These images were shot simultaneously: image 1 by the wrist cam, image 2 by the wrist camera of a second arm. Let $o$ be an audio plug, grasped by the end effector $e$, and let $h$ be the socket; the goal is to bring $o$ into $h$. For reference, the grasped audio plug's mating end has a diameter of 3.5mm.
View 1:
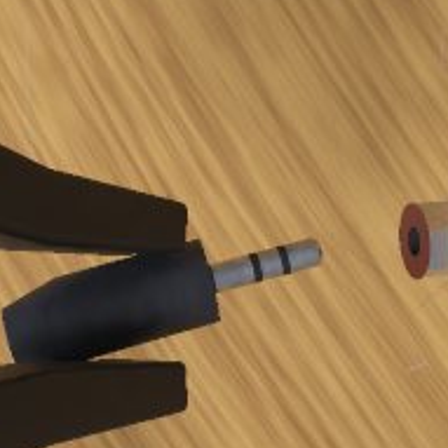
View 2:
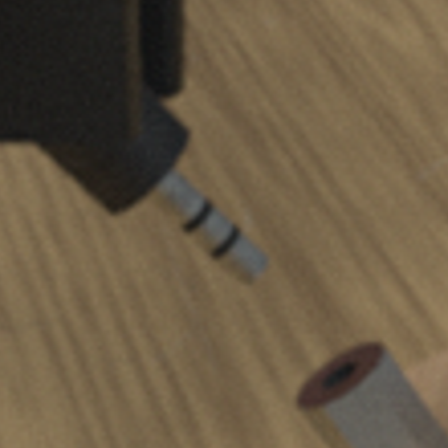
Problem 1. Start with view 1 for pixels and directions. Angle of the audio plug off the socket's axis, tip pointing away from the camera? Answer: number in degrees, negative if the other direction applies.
-7

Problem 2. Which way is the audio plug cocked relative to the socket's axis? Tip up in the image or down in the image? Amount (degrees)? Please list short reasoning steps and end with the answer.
Tip at (319,250)
30 mm back along its center line: (79,316)
If it were straight, that would be at (73,277)
The difference has a component of 40.0 px down in the image
At about 8.95 px/mm, that's 40.0 / 8.95 = 4.5 mm
Its rear end leans asin(4.5 / 30) = 9° that way, so its tip points up in the image
Final answer: Up, 9 degrees
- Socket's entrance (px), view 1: (414,241)
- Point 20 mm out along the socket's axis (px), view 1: (260,256)
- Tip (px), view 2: (258,274)
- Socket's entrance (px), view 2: (339,375)
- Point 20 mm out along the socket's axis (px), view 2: (213,203)
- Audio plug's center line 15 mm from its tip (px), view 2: (140,163)
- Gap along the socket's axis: 12.4 mm
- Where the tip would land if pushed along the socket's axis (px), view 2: (334,378)
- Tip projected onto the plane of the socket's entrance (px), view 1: (412,241)
